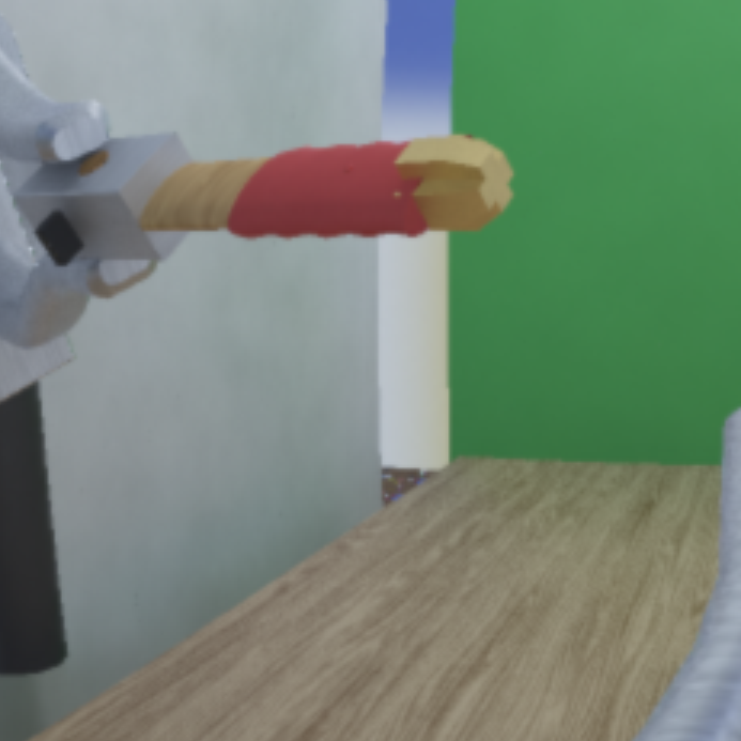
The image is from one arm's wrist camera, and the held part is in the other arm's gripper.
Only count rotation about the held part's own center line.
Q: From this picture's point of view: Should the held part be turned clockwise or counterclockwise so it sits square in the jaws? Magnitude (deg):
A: 16° clockwise
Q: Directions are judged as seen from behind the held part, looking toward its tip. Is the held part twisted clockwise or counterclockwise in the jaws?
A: Clockwise
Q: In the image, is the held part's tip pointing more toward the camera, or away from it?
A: Toward
